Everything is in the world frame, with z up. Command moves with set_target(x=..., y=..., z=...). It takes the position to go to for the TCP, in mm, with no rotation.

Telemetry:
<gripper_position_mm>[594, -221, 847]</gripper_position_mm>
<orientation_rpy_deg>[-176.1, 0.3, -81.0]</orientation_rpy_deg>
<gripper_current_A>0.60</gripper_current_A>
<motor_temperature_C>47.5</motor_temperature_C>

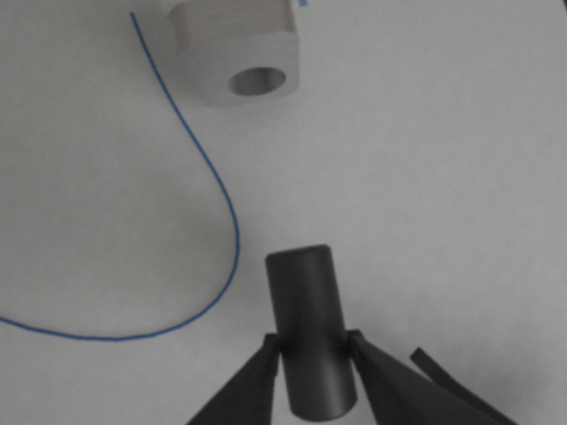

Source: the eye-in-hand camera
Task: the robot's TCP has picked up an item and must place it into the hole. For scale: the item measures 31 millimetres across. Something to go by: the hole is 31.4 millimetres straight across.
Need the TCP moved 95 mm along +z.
set_target(x=594, y=-221, z=942)
